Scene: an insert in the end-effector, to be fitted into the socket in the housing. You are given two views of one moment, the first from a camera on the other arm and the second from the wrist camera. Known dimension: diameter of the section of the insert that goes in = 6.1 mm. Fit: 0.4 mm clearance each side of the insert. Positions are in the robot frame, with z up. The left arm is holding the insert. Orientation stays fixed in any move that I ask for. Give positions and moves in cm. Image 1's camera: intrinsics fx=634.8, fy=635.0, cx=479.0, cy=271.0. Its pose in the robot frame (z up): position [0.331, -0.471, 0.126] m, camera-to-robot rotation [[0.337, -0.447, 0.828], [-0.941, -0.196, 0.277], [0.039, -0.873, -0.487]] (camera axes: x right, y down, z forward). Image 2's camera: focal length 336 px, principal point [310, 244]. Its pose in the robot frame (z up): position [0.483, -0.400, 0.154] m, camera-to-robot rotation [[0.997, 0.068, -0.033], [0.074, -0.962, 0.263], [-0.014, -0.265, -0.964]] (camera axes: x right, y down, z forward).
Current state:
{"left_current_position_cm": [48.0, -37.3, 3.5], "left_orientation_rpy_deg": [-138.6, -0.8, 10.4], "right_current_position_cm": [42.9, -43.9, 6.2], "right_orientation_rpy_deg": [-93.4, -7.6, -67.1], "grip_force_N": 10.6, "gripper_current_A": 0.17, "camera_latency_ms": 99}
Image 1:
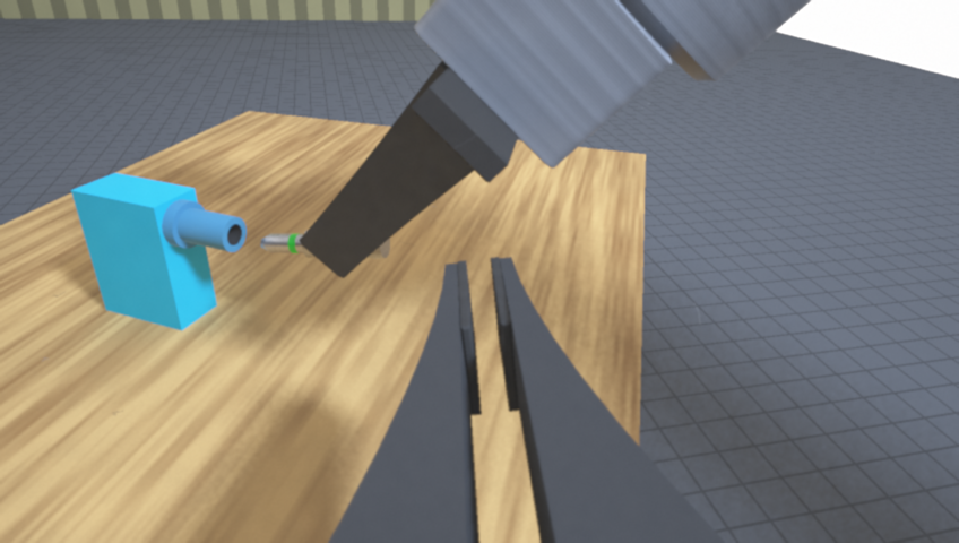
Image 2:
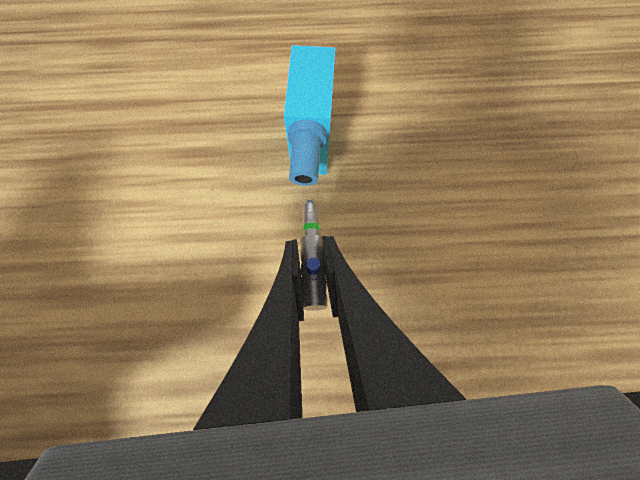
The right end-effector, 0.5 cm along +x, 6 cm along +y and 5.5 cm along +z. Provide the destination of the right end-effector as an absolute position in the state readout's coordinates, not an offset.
[43.4, -37.9, 11.7]
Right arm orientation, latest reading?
[-93.4, -7.6, -67.1]
